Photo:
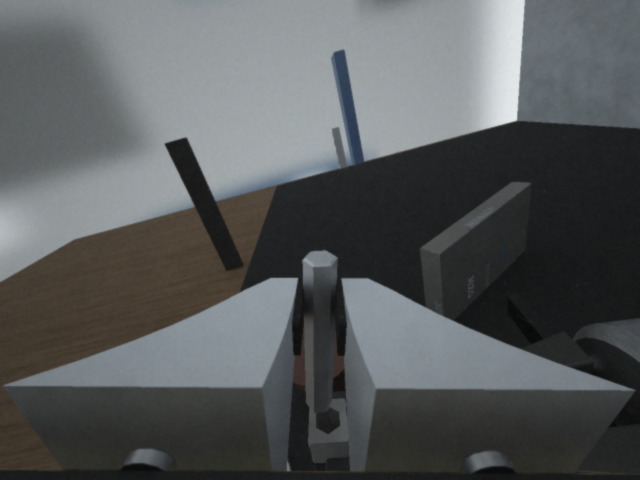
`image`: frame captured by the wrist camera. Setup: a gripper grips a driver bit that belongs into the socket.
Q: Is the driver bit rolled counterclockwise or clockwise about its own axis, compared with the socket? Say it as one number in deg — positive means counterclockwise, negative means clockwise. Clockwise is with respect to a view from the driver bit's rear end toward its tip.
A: -22
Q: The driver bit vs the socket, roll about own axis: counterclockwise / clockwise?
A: Clockwise
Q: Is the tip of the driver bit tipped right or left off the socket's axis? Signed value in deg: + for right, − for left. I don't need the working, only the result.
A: -8
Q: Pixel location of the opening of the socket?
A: (327, 419)
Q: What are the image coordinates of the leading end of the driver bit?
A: (319, 402)
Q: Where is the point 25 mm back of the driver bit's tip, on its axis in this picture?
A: (319, 350)
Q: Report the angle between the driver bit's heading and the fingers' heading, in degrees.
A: 90
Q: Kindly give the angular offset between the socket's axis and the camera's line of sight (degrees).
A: 32
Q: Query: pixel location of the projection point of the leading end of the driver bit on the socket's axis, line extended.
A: (324, 400)
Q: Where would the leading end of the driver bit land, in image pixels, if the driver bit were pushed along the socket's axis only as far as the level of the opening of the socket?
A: (322, 420)
